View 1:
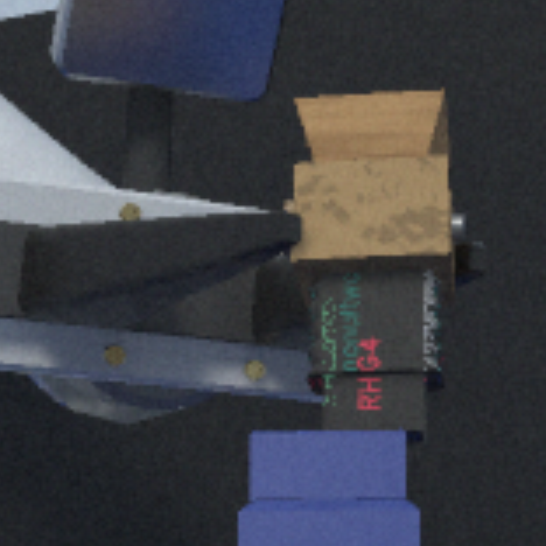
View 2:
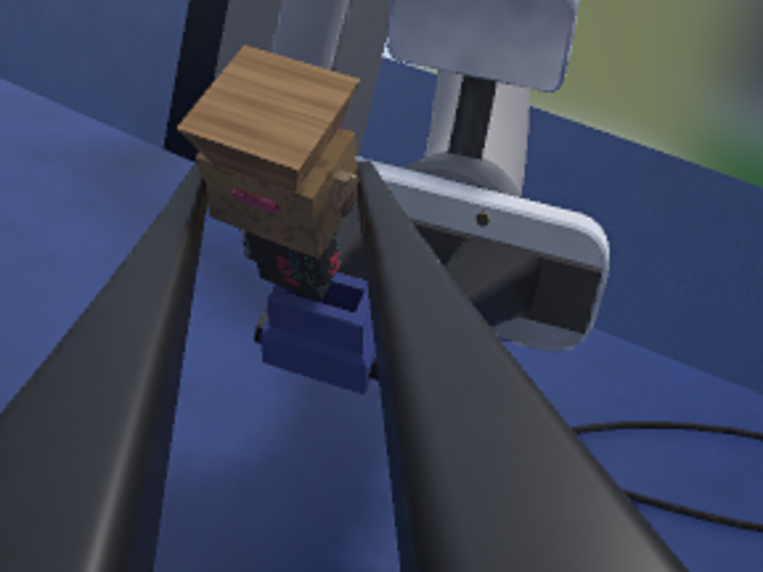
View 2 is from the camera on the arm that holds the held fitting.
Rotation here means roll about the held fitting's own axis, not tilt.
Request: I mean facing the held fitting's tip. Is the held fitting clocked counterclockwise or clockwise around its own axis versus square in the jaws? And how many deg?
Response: counterclockwise, 29°
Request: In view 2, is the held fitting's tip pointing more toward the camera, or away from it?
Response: away
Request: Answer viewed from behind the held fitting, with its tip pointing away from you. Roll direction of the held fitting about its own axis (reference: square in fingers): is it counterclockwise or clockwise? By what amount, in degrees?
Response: clockwise, 29°
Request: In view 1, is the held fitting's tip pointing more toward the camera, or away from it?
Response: toward
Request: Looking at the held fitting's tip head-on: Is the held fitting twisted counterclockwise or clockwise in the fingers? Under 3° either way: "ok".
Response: counterclockwise
